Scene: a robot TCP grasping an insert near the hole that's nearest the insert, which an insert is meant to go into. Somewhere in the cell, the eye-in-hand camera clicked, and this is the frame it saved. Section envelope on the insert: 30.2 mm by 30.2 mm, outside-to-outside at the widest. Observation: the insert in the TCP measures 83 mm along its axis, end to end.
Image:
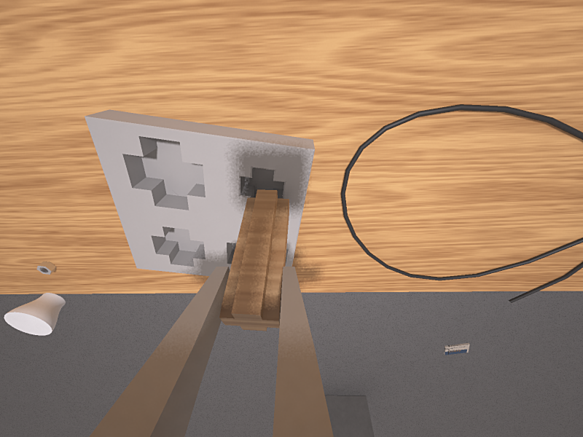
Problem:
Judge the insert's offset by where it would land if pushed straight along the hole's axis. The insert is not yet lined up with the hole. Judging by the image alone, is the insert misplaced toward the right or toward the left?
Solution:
Toward the right
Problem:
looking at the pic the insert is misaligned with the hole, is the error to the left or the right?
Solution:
to the right
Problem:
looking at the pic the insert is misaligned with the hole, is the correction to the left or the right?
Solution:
to the left
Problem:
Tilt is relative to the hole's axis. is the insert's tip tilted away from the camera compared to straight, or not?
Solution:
no
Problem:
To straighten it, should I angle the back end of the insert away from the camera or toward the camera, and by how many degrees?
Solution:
Toward the camera, 17 degrees
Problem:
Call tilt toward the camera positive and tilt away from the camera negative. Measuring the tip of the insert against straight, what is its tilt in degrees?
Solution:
+17°
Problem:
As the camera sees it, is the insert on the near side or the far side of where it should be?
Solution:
the far side
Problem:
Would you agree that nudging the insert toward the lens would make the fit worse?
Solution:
No
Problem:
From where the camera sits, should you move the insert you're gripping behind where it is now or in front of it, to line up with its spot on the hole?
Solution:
In front
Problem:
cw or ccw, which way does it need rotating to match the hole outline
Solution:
cw
